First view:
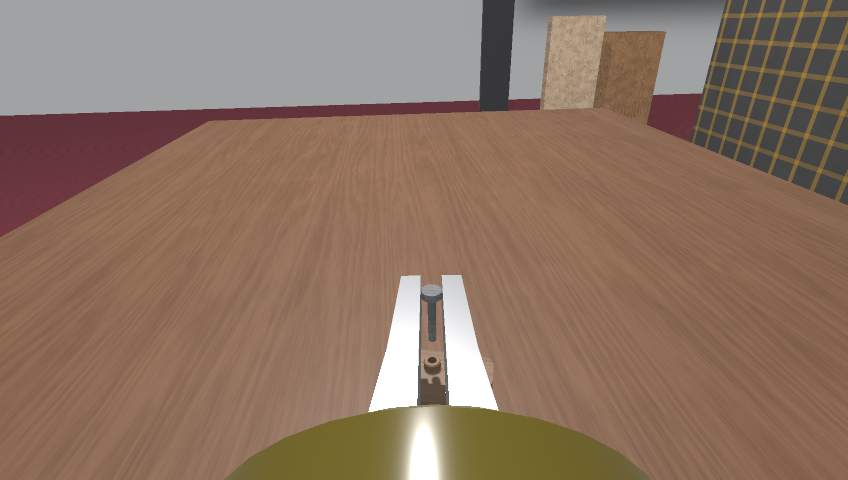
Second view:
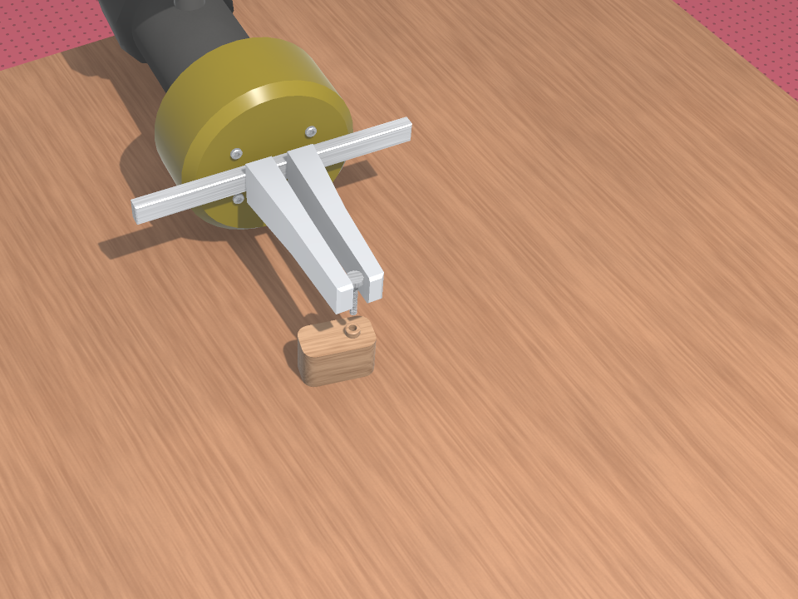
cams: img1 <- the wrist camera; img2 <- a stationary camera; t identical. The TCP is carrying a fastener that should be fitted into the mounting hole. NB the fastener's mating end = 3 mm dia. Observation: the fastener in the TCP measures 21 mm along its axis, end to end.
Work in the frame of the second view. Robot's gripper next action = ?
It's lined up and straight, so guide it straight in.
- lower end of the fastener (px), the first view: (432, 339)
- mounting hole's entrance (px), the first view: (432, 360)
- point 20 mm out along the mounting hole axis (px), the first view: (431, 315)
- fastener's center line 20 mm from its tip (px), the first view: (431, 292)
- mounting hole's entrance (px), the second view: (352, 327)
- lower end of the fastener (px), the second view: (353, 312)
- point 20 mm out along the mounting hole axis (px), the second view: (354, 295)
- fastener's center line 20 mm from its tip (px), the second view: (354, 278)
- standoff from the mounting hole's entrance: 9.4 mm
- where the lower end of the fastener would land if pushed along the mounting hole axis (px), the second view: (352, 328)
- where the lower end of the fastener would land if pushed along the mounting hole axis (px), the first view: (432, 360)
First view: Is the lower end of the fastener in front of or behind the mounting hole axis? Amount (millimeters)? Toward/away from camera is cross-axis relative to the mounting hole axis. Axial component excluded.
behind, 0.1 mm
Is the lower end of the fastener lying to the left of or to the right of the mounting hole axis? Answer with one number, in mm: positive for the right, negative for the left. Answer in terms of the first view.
0.2
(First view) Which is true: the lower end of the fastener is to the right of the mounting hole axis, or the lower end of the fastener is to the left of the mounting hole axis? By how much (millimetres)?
right, 0.2 mm
